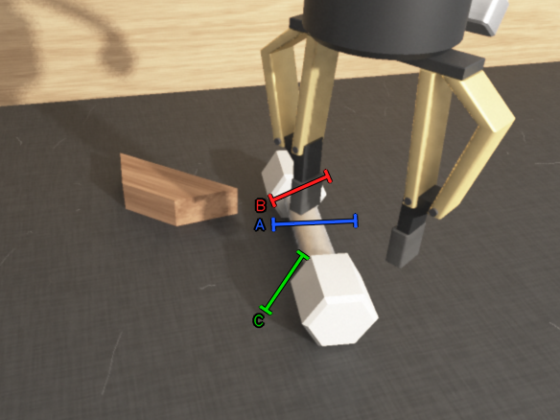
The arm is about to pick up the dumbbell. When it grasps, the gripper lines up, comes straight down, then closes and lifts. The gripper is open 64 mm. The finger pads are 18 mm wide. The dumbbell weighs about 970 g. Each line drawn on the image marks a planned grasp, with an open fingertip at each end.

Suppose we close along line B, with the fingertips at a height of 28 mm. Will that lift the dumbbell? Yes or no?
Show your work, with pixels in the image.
Open fingertips: (272, 200) and (327, 176)
Way in: clear.
The fingers overlap it by 15 mm from their tips.
They meet a corner or a slope.
That's too steep for friction to hold.
Answer: No
